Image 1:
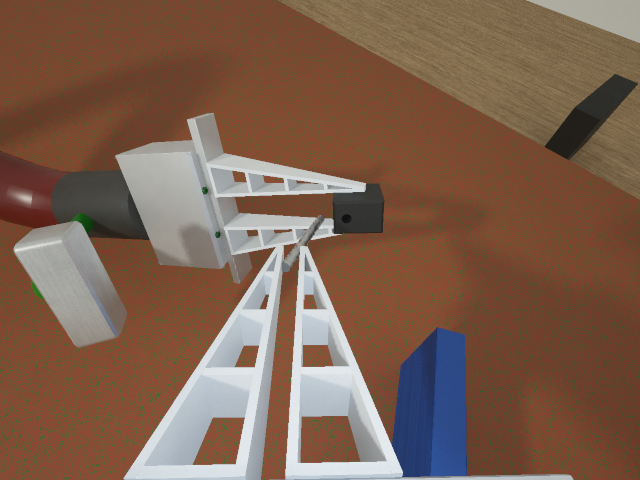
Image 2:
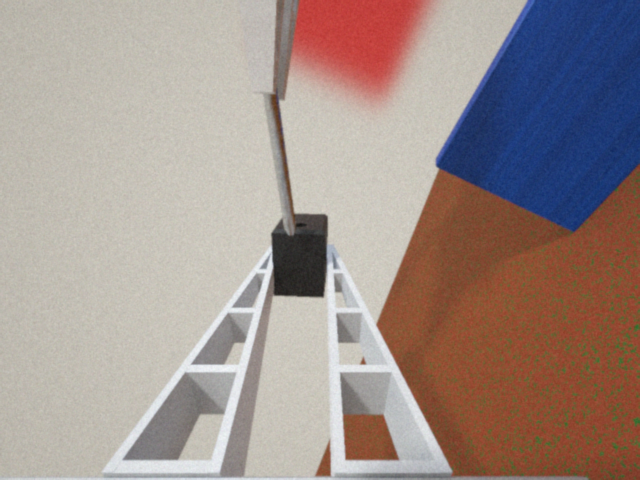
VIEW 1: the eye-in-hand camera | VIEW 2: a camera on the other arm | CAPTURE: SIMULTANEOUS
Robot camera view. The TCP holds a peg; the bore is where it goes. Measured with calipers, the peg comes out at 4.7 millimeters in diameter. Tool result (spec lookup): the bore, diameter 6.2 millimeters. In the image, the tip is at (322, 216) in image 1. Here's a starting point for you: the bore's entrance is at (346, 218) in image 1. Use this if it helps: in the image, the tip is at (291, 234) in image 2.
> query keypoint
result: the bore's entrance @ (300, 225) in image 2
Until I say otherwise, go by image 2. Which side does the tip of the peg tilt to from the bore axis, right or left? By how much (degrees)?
6 degrees right
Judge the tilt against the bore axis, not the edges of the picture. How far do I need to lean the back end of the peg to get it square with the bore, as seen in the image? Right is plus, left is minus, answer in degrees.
6°
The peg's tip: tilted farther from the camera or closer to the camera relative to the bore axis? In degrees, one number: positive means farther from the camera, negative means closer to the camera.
+11
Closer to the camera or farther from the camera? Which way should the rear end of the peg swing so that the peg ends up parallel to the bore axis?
farther
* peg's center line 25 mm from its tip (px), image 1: (310, 232)
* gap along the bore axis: 0.4 mm
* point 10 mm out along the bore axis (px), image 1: (346, 226)
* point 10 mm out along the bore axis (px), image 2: (300, 202)
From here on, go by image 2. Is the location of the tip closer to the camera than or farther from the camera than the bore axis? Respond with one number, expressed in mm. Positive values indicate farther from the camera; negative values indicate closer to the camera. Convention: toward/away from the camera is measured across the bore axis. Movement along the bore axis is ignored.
-14.6
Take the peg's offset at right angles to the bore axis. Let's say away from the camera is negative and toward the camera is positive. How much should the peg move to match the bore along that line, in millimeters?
-14.6 mm
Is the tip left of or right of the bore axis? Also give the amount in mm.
3.8 mm left
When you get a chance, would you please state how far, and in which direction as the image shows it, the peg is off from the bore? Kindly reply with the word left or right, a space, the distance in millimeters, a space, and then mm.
left 3.8 mm
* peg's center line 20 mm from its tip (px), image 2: (283, 184)
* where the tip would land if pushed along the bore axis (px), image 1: (322, 216)
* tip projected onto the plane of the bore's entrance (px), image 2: (291, 235)
